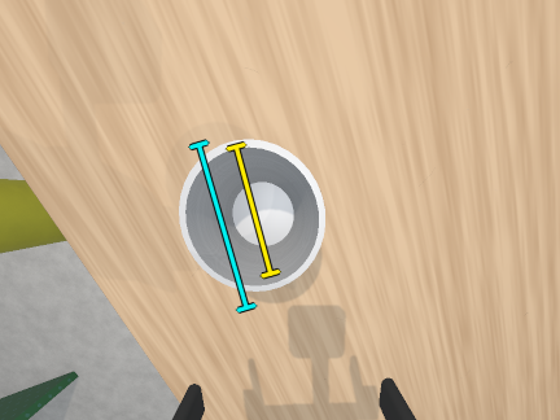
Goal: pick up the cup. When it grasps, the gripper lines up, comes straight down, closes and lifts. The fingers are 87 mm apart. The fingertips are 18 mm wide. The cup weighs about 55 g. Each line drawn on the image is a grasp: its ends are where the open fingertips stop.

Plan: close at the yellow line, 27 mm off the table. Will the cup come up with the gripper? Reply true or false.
true
